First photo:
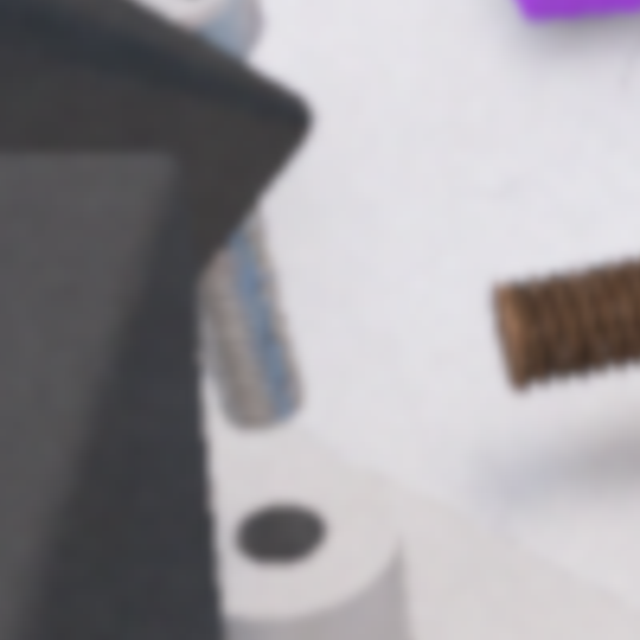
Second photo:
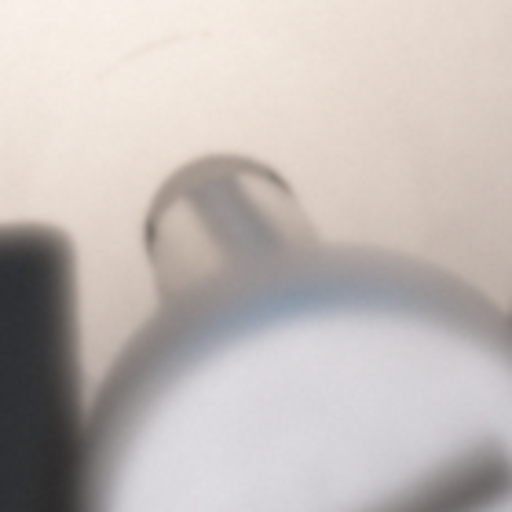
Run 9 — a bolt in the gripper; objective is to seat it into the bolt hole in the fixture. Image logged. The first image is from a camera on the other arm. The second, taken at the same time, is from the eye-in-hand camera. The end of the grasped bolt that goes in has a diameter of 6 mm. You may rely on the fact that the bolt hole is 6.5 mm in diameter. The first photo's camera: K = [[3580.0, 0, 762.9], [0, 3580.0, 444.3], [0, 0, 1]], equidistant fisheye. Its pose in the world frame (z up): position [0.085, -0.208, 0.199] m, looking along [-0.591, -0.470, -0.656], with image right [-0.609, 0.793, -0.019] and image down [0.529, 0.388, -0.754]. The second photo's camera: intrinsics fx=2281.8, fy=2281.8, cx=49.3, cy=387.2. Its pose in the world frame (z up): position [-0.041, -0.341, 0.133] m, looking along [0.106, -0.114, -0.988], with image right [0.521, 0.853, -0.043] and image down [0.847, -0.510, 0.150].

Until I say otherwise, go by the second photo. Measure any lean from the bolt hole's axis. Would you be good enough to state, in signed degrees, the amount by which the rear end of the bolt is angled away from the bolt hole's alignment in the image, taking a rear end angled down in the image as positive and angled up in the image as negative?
+5°

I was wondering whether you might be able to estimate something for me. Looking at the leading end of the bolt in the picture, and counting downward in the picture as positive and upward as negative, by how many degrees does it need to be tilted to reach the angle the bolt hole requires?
+5°

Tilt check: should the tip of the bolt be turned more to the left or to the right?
right

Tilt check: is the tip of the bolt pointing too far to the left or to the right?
left
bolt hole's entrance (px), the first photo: (280, 534)
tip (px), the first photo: (263, 403)
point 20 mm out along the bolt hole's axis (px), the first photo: (246, 300)
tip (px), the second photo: (233, 254)
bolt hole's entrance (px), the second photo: (223, 232)
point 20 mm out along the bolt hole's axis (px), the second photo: (243, 282)
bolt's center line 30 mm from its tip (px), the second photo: (323, 483)
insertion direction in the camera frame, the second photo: [0.04, -0.15, 0.99]
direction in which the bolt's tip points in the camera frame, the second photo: [0.01, -0.24, 0.97]
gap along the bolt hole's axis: 11.4 mm
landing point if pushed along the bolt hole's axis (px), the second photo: (223, 228)
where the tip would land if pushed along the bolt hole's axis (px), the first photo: (282, 533)

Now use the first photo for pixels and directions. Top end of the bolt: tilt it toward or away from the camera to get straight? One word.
away

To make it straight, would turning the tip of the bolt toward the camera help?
Yes
